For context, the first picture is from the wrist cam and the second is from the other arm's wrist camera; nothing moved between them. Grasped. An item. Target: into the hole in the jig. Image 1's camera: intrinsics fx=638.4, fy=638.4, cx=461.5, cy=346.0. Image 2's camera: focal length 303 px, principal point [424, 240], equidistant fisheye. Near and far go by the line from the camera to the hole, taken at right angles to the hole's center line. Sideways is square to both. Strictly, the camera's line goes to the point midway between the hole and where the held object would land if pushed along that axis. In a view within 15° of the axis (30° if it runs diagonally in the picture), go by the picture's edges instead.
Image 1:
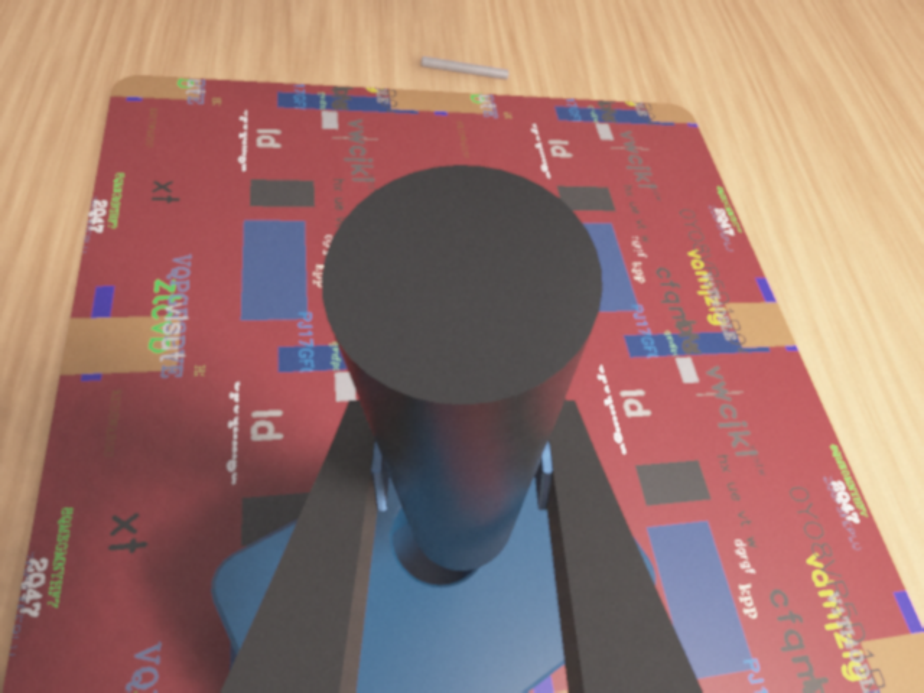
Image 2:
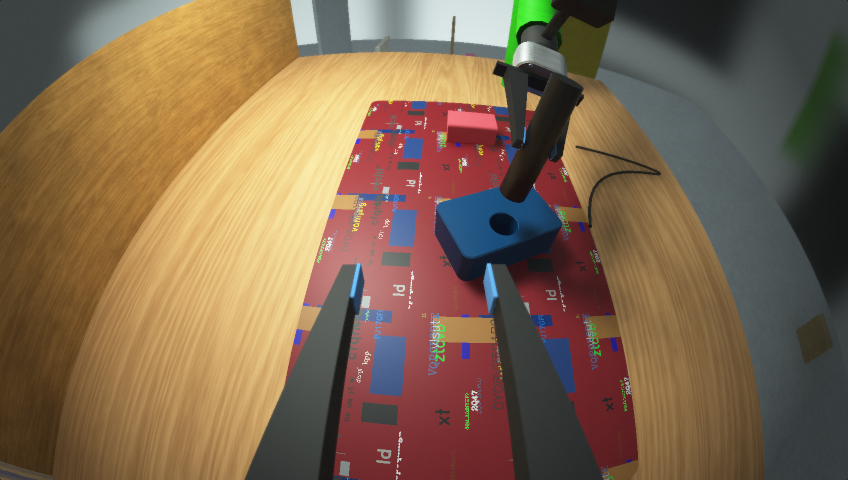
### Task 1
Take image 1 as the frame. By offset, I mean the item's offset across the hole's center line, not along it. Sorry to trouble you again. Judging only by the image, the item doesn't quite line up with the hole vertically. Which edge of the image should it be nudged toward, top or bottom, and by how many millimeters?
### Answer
Top, 5 mm
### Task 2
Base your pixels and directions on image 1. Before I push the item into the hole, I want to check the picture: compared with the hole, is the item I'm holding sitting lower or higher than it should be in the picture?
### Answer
lower
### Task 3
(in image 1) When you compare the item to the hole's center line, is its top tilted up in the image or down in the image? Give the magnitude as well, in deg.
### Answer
4 degrees down
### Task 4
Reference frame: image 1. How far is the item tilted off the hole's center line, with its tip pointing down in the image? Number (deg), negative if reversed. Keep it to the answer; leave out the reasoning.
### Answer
-4
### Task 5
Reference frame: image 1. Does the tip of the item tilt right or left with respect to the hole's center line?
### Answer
right
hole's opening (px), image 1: [439, 534]
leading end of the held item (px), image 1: [461, 516]
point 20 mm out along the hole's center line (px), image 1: [449, 518]
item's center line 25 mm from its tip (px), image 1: [461, 495]
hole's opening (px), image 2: [504, 223]
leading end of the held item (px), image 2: [512, 192]
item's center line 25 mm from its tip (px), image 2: [522, 173]
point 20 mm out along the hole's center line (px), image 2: [508, 210]
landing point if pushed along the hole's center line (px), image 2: [504, 220]
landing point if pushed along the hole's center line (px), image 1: [440, 549]
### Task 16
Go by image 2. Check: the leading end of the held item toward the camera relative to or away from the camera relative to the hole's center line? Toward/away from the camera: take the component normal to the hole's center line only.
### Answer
away
